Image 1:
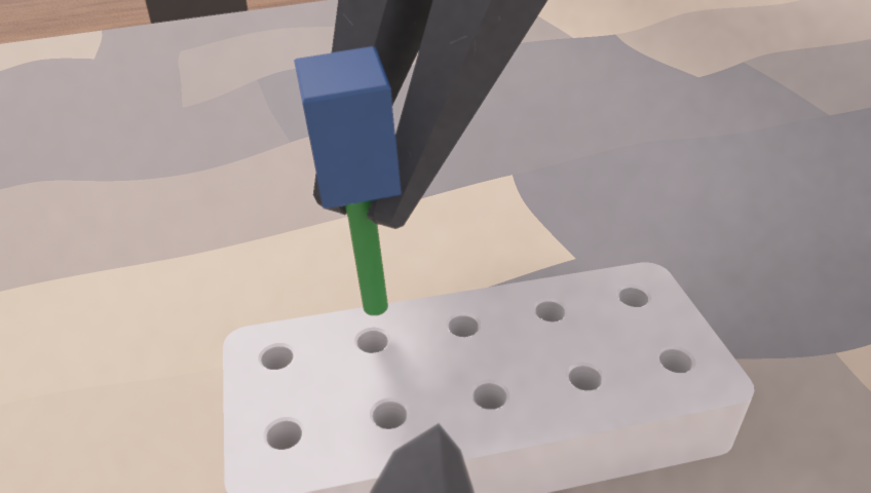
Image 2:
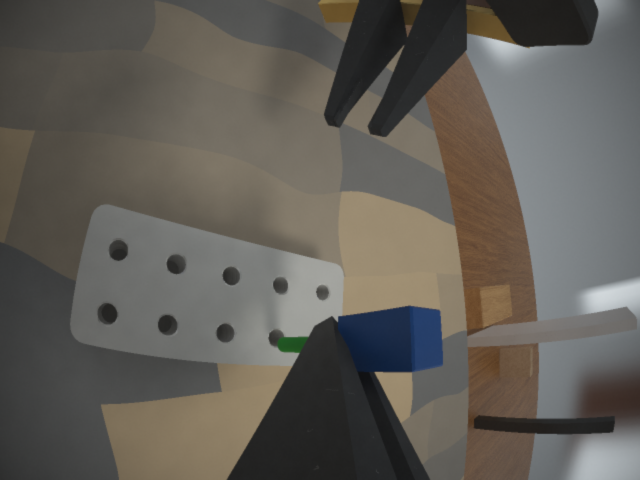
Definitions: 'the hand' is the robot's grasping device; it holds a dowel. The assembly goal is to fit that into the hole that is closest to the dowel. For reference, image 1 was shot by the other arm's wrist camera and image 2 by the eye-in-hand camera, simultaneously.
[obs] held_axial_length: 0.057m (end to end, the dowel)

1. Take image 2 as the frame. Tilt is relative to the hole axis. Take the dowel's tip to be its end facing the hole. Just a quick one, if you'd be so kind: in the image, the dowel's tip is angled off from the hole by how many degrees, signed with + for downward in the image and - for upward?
+5°
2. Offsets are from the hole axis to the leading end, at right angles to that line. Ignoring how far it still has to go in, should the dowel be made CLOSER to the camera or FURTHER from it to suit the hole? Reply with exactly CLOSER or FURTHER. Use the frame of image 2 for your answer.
FURTHER
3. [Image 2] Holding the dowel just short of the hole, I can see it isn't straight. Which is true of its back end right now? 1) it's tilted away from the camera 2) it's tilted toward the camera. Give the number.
1
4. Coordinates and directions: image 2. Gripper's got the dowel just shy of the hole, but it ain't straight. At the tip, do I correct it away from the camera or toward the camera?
Away
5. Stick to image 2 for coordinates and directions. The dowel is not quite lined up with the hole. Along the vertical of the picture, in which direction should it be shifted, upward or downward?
Upward
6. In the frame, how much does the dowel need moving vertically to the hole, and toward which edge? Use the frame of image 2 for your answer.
2.2 mm, toward the top edge
